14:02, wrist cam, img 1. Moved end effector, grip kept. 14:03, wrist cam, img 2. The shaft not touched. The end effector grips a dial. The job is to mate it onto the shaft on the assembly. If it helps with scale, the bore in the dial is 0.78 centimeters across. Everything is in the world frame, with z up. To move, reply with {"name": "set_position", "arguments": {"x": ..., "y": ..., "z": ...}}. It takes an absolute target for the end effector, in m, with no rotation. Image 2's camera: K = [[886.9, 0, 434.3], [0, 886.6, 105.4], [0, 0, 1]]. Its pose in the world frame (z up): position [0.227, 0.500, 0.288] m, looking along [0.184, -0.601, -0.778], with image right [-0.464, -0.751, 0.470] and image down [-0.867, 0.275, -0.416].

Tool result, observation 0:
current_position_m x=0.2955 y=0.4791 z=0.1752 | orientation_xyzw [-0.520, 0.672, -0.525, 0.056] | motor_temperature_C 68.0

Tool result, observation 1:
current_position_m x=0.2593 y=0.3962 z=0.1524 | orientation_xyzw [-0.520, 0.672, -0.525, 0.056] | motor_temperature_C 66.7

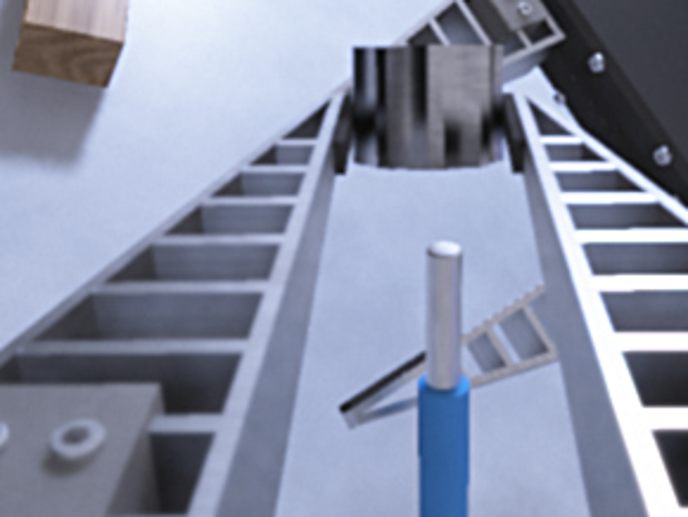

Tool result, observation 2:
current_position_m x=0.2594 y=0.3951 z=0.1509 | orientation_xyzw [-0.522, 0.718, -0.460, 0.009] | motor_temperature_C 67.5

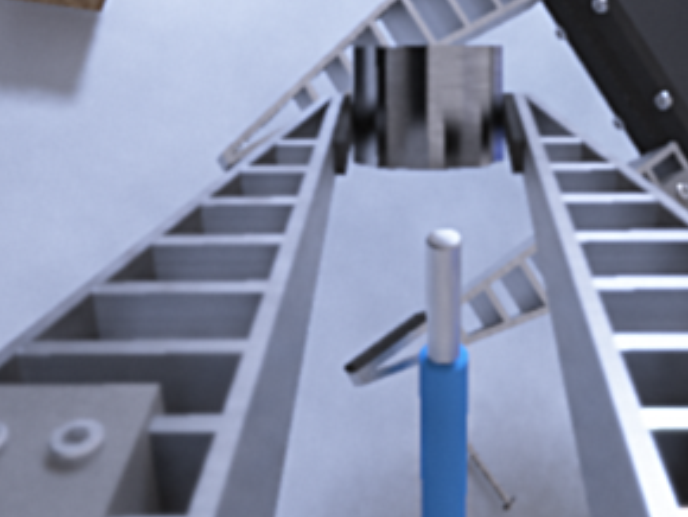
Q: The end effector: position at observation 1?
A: x=0.2593 y=0.3962 z=0.1524

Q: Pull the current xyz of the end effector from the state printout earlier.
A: x=0.2594 y=0.3951 z=0.1509

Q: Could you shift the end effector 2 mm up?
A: {"name": "set_position", "arguments": {"x": 0.2594, "y": 0.3951, "z": 0.1529}}
